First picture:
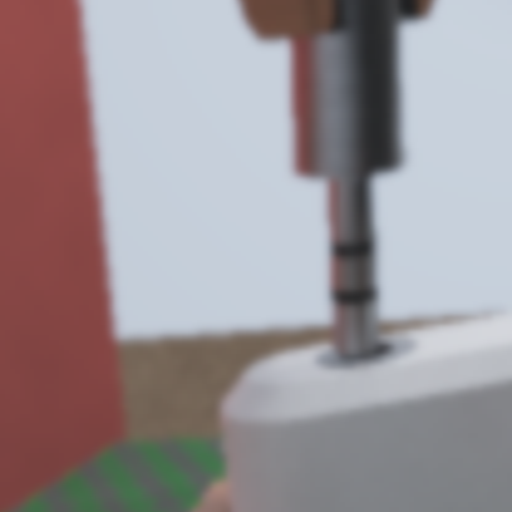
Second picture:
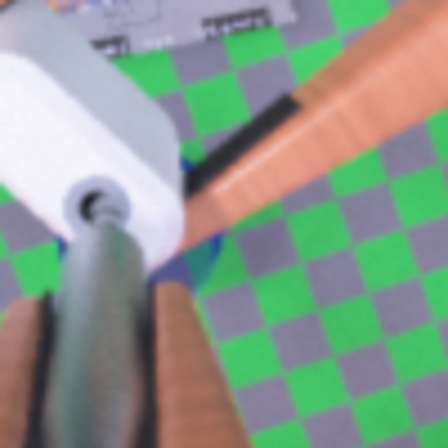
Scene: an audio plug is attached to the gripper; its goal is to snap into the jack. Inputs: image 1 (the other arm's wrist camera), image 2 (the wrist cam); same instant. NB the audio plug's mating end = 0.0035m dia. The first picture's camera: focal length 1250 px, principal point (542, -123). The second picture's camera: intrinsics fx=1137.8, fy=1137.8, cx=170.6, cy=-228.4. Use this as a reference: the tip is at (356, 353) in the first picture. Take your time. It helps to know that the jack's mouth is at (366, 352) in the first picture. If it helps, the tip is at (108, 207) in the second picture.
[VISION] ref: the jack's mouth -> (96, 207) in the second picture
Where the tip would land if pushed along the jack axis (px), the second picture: (108, 206)
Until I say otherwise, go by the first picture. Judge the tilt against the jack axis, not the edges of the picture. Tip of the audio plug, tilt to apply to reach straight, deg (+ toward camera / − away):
4°
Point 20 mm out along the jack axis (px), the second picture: (89, 315)
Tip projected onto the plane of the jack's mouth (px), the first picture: (357, 357)
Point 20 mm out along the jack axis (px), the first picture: (339, 90)
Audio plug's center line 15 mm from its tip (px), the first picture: (349, 154)
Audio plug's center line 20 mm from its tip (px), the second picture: (103, 296)
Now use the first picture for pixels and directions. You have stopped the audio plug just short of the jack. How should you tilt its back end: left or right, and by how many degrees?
Left, 4°
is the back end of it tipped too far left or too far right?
right
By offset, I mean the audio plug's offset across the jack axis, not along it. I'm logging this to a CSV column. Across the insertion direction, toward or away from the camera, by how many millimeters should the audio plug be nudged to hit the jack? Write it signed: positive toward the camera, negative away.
-1.0
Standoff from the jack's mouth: 0.3 mm
